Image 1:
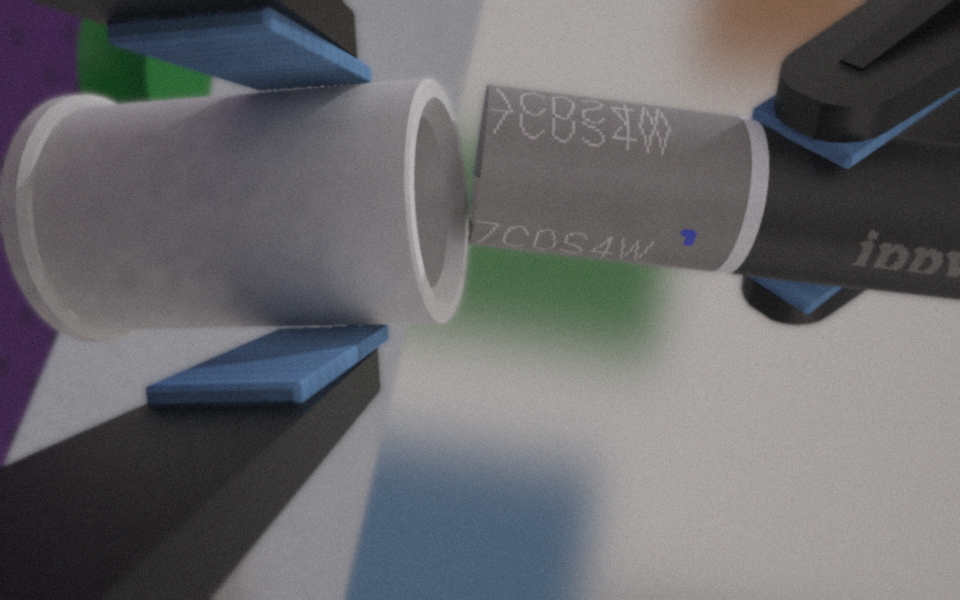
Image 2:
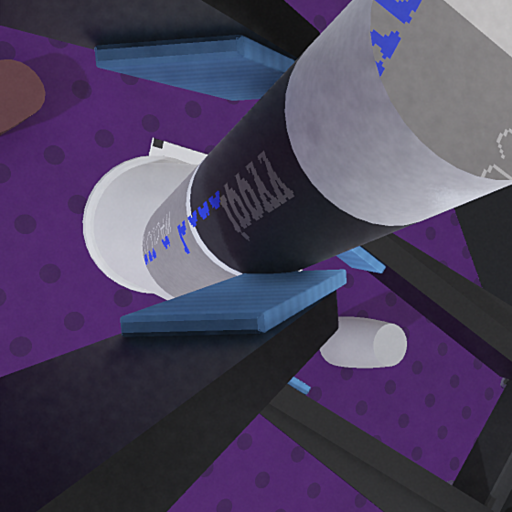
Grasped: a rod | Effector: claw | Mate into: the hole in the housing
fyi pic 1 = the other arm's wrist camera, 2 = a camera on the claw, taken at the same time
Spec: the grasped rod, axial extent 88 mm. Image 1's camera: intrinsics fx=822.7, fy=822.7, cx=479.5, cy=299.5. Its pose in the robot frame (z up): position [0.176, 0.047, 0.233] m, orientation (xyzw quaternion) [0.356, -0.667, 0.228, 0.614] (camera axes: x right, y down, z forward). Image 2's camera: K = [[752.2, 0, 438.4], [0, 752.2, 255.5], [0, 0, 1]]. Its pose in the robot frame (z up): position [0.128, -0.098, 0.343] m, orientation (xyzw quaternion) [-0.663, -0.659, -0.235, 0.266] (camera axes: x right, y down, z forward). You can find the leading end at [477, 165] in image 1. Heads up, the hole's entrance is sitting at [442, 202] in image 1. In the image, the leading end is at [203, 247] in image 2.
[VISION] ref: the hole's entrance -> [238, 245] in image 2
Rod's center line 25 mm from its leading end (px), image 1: [670, 188]
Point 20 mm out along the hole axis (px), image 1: [610, 193]
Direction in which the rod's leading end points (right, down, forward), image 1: [-0.99, -0.11, -0.07]
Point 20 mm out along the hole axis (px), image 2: [287, 258]
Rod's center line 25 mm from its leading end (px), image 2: [245, 218]
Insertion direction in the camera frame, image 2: [-0.61, -0.12, 0.78]
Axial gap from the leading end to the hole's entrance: 3.2 mm
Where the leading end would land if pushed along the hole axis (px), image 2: [196, 245]
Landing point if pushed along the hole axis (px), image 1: [453, 166]
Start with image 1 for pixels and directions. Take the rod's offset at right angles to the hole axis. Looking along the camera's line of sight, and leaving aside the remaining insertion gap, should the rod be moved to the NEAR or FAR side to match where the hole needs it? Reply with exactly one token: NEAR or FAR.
NEAR
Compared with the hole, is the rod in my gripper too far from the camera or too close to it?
It's too far from the camera.
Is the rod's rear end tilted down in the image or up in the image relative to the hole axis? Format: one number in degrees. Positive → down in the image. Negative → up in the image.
10
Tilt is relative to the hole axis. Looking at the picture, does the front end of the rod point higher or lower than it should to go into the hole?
higher
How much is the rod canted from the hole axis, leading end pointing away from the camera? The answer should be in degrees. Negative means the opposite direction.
-14
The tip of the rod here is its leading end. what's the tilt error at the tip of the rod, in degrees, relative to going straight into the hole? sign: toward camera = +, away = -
+14°
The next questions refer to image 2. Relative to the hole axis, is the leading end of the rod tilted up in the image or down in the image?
Down
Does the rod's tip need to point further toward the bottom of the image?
No
